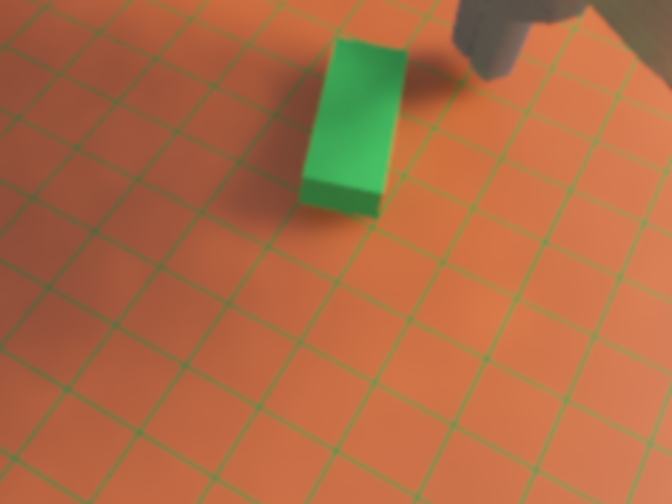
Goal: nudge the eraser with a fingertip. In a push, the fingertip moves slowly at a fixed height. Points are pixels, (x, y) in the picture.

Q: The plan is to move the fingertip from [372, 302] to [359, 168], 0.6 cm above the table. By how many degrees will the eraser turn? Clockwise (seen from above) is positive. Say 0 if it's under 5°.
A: 0
